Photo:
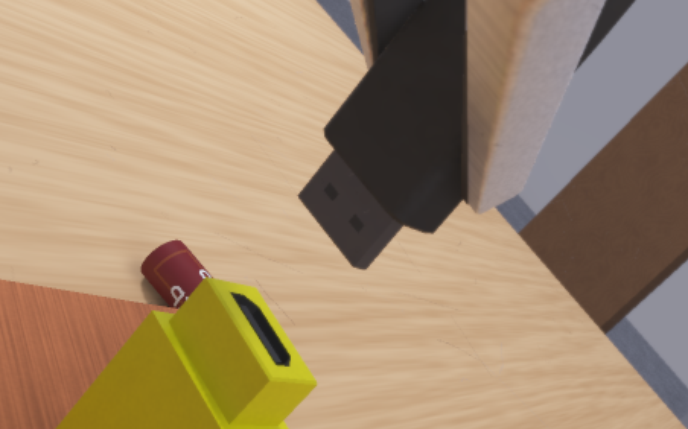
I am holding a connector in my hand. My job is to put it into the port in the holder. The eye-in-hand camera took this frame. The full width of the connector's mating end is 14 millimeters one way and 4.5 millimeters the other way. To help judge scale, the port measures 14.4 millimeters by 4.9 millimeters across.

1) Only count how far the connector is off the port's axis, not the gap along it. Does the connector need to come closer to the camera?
No.

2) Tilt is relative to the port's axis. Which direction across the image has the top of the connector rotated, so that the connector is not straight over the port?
Left

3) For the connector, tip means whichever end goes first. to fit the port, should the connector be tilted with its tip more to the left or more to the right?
left

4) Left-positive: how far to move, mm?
-1.4 mm
